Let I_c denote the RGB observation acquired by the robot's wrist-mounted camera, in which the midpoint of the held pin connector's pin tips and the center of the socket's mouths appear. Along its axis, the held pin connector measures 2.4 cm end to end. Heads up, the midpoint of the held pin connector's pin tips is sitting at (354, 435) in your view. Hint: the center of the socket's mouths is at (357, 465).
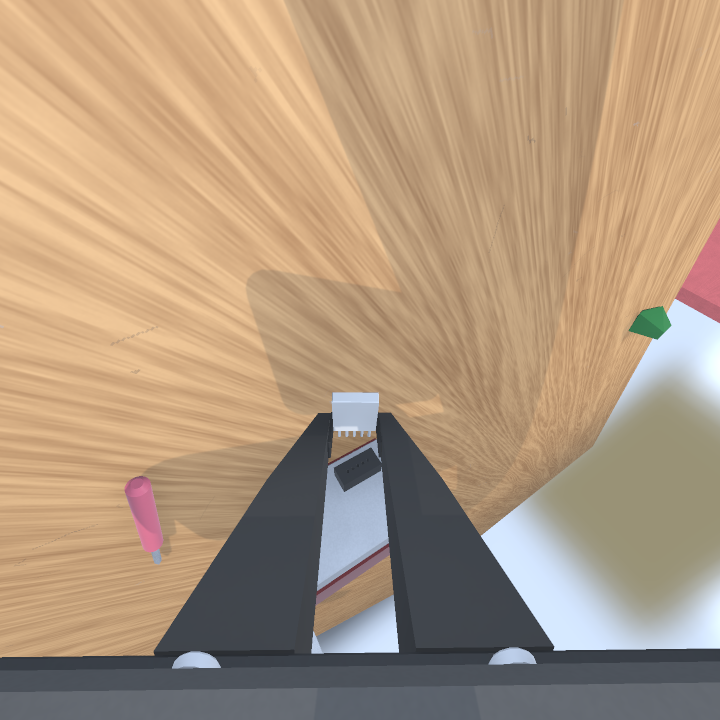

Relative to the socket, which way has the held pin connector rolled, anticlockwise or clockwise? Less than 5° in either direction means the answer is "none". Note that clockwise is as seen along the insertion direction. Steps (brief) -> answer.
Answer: Across its tip, its midline runs from (338, 435) to (370, 435)
Matched to the socket, that would run from (340, 443) to (368, 428)
So it's rolled about 30° clockwise
Answer: clockwise
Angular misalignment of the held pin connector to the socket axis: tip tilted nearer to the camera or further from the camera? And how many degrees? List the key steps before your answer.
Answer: If it were straight, the held pin connector would be seen about 29° from end-on
It's seen about 27° from end-on
Its tail end leans 29 - 27 = 2° nearer to the camera, so its tip points further from the camera
Answer: further, 2°
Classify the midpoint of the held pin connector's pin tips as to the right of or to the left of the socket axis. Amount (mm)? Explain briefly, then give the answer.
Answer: Tip at (354, 435), socket at (357, 465)
Gap along the axis ≈ 39.5 mm
Pushed straight in, it lands at (353, 480)
Its miss has a component of 3.8 px to the left
Scale that way ≈ 2.31 px/mm
Offset = 3.8 / 2.31 = 1.6 mm
Answer: left, 1.6 mm
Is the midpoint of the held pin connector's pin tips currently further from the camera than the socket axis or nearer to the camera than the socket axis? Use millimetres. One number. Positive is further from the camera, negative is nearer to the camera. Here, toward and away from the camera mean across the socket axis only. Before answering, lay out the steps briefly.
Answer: Tip at (354, 435), socket at (357, 465)
Gap along the axis ≈ 39.5 mm
Pushed straight in, it lands at (353, 480)
Its miss has a component of 15.4 px nearer to the camera
Scale that way ≈ 2.24 px/mm
Offset = 15.4 / 2.24 = 6.9 mm
Answer: -6.9
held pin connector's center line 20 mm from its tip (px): (355, 404)
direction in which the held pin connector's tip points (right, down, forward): [-0.02, 0.64, 0.77]
